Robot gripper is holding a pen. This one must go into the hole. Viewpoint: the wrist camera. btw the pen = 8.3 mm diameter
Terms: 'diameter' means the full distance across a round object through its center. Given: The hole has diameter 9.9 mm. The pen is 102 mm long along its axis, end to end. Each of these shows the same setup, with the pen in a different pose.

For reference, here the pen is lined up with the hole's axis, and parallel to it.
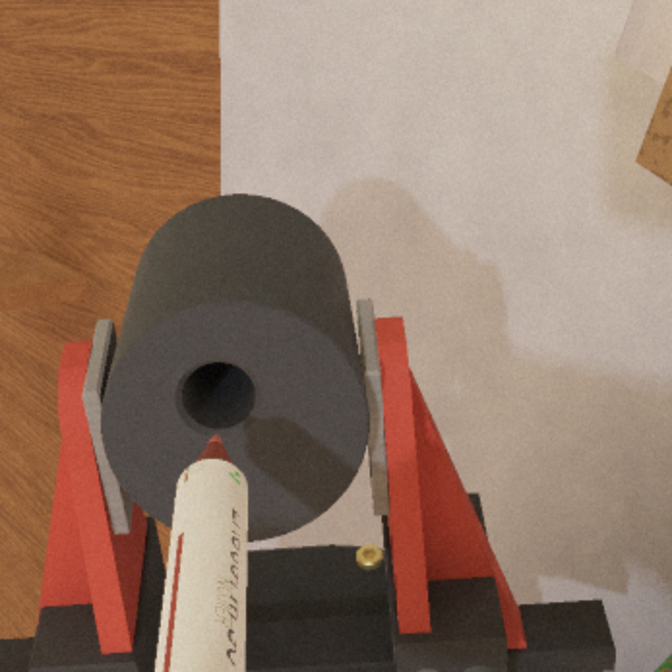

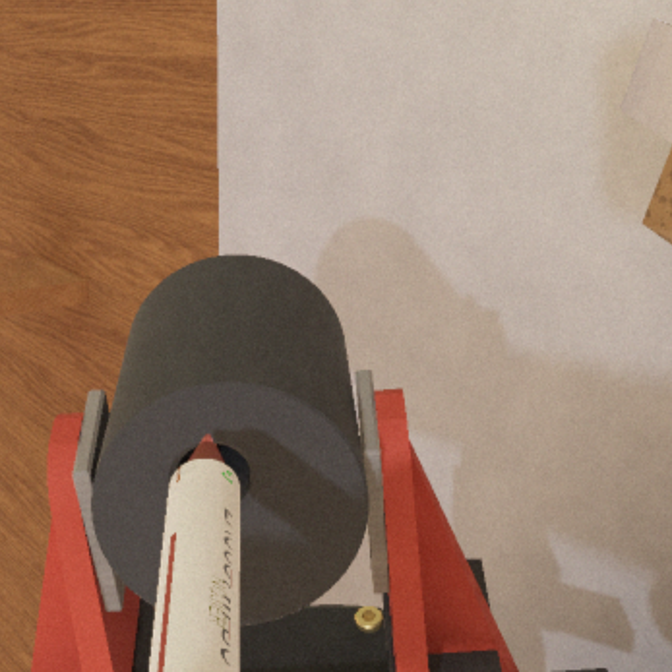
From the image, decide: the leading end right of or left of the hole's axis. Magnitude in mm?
left, 1.1 mm
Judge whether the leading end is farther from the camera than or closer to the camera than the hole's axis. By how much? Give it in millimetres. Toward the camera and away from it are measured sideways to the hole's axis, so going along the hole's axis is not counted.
closer, 7.7 mm
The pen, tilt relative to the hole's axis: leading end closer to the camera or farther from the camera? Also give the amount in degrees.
0°
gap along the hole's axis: 2.7 mm
